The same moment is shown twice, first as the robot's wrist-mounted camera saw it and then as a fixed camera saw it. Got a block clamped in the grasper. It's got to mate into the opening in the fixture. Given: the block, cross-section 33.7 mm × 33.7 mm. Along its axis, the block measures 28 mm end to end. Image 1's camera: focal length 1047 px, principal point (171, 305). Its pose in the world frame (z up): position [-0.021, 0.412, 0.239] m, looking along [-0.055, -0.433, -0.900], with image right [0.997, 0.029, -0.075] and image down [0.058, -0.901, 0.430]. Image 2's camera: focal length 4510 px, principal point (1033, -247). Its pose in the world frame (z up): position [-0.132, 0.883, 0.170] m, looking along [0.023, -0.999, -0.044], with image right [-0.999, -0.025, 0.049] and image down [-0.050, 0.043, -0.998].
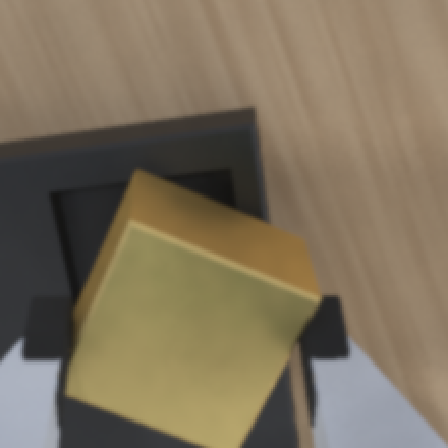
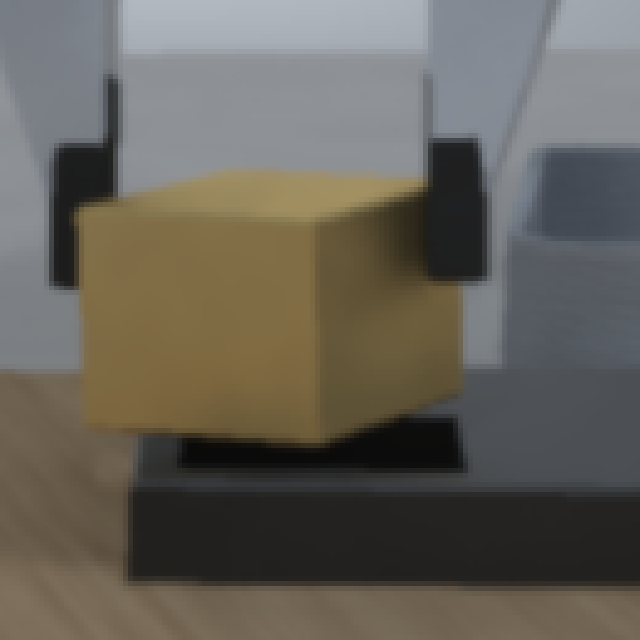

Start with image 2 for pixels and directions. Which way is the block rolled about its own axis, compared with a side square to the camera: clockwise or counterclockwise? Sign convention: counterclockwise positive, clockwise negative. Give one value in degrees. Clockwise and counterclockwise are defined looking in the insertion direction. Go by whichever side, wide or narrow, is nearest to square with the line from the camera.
-33

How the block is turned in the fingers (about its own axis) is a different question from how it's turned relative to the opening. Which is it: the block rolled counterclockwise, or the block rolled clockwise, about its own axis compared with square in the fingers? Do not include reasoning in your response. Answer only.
Clockwise

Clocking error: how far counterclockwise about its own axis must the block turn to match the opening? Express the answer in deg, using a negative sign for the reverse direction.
33

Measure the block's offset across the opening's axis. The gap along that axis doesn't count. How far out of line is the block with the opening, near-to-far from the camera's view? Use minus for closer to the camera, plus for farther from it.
+2.6 mm

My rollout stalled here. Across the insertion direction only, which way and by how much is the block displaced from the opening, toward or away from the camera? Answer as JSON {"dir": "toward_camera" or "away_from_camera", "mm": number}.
{"dir": "away_from_camera", "mm": 2.6}
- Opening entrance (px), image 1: (154, 265)
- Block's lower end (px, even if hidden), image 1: (184, 280)
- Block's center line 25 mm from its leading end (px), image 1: (184, 340)
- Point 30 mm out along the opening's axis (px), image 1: (138, 336)
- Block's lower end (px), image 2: (276, 412)
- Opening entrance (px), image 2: (321, 441)
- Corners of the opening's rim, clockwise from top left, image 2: (182, 412), (456, 416), (467, 472), (177, 468)
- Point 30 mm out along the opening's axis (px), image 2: (331, 200)
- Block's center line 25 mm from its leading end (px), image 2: (271, 212)
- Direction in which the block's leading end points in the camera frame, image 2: [0.02, 1.00, 0.05]
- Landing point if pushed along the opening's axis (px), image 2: (275, 436)
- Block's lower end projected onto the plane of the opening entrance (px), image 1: (185, 274)
